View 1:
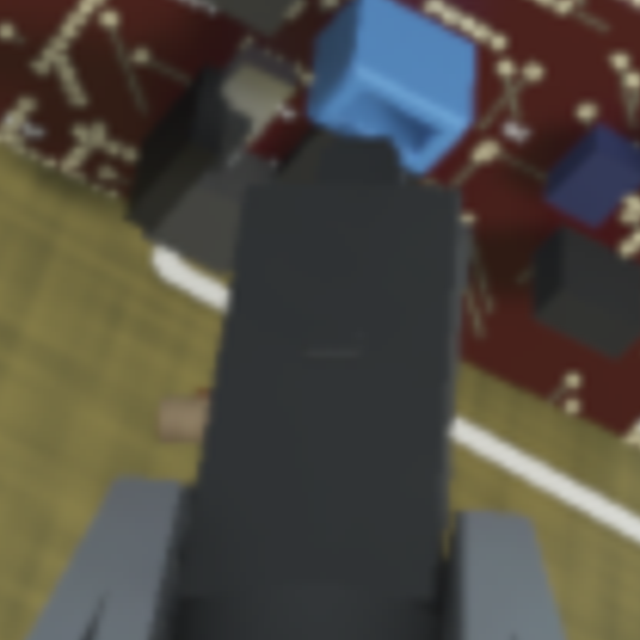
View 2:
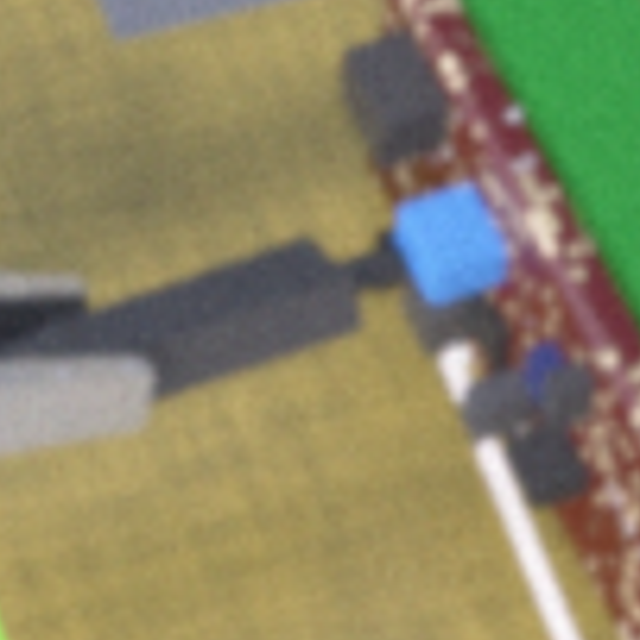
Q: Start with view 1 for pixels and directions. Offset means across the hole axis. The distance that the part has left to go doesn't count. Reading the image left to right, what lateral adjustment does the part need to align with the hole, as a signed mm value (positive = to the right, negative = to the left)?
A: +1 mm
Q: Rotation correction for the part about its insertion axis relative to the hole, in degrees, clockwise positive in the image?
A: +36
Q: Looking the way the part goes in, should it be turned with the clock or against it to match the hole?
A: With it
